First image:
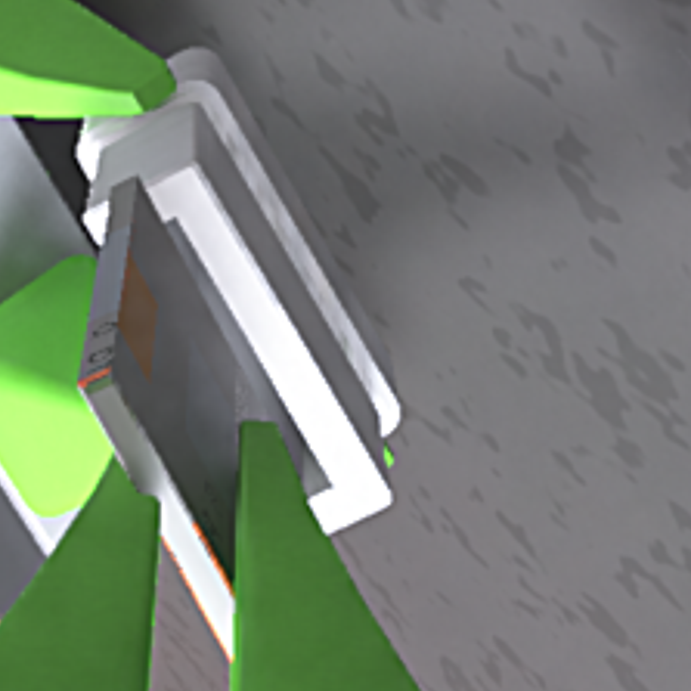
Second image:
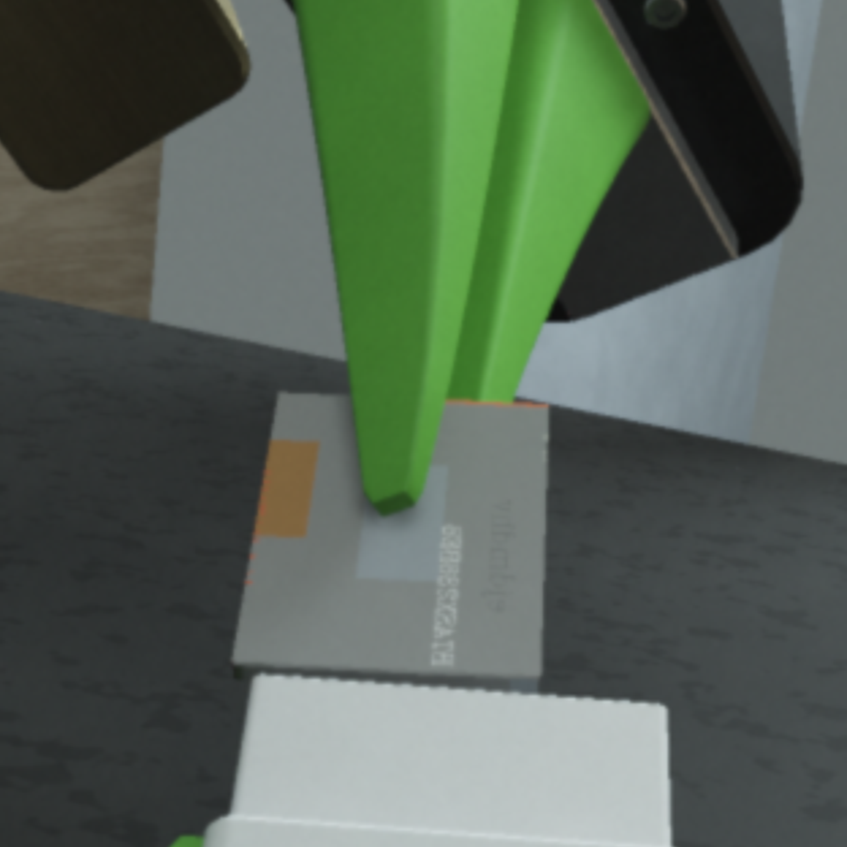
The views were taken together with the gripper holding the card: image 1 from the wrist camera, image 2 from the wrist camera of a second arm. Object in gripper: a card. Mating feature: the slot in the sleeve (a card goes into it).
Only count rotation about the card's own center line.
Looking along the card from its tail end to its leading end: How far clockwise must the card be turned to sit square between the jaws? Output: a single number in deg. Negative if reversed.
30
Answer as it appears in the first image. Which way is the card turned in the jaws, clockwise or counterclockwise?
Counterclockwise
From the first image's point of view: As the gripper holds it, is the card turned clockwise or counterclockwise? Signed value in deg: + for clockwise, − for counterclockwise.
-30
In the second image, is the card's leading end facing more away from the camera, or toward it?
Toward
